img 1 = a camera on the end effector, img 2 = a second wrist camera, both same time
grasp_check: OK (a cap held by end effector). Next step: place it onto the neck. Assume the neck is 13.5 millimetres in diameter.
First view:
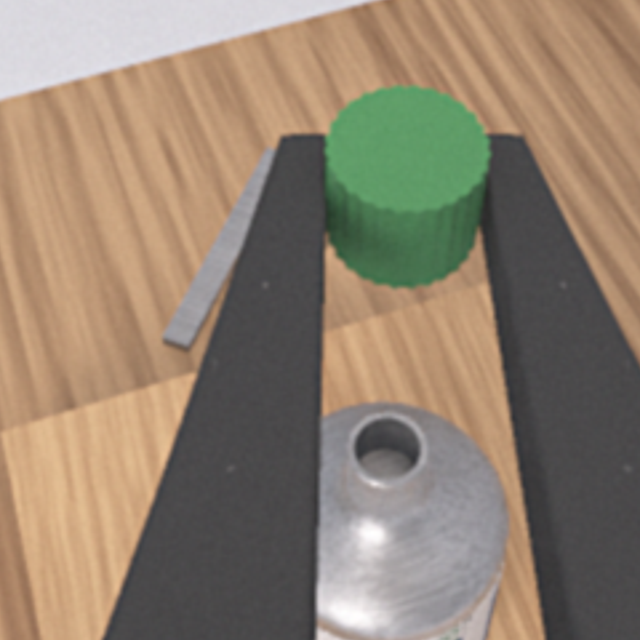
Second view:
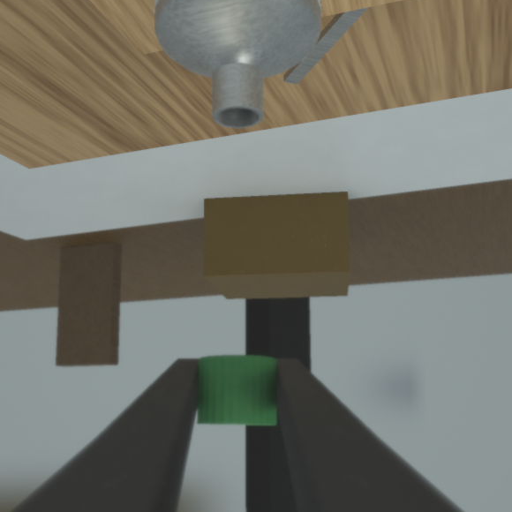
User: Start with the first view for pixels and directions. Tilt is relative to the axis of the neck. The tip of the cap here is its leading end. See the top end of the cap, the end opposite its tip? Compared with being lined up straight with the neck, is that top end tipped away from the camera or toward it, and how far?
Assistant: Toward the camera, 2.1 degrees.

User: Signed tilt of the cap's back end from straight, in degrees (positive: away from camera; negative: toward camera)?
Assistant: -2.1°

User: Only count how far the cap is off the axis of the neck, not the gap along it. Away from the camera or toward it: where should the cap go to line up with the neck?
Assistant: Away from it

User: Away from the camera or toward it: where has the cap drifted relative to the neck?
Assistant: Toward it
